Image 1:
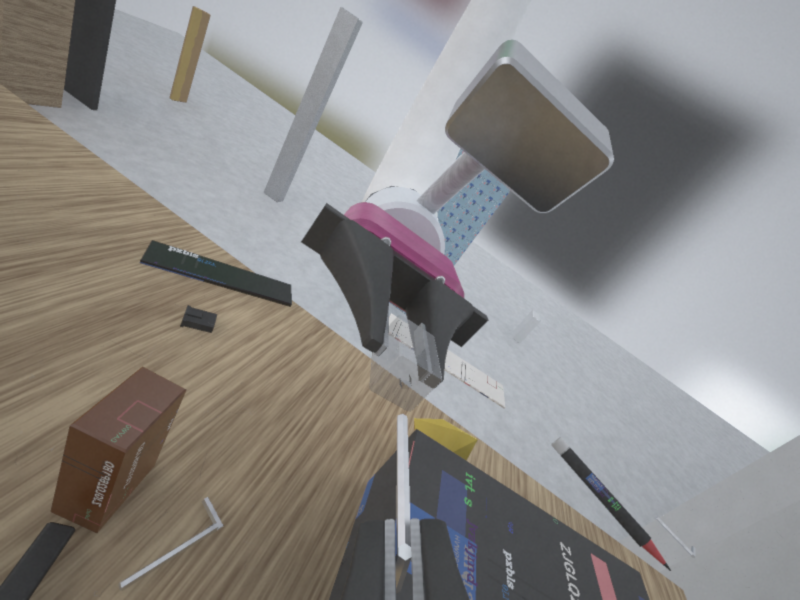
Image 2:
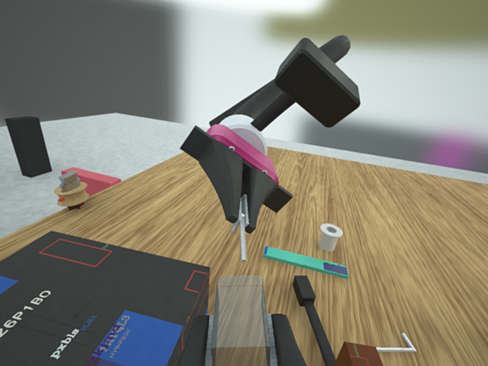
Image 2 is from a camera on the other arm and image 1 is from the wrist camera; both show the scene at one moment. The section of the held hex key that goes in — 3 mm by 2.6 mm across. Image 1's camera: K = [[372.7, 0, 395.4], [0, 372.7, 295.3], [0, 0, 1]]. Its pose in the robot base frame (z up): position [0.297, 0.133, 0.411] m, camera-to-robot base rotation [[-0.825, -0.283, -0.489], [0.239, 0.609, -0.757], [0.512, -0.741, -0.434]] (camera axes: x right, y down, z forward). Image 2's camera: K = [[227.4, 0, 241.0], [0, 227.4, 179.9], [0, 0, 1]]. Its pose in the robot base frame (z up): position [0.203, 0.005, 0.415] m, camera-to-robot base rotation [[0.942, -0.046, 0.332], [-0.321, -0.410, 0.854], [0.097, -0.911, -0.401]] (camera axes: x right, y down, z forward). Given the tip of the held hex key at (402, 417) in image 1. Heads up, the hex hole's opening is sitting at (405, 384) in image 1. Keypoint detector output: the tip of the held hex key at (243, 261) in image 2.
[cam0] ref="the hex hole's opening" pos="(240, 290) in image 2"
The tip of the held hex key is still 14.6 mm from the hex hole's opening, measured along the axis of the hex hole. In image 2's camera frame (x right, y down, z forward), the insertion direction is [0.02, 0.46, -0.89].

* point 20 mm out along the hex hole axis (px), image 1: (408, 435)
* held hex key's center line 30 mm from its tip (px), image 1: (403, 530)
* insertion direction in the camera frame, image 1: [-0.01, -0.45, 0.89]
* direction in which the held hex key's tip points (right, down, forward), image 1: [0.00, -0.49, 0.87]
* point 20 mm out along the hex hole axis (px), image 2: (239, 252)
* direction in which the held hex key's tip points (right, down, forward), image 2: [0.03, 0.42, -0.91]
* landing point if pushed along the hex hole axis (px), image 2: (244, 290)
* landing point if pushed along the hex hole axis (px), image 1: (400, 382)
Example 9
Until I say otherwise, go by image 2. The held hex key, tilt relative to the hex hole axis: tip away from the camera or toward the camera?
toward
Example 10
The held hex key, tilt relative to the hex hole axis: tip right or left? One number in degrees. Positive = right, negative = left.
1
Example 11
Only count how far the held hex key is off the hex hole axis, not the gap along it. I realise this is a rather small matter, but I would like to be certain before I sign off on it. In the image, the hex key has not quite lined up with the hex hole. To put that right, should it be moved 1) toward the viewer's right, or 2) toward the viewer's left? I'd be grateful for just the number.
2
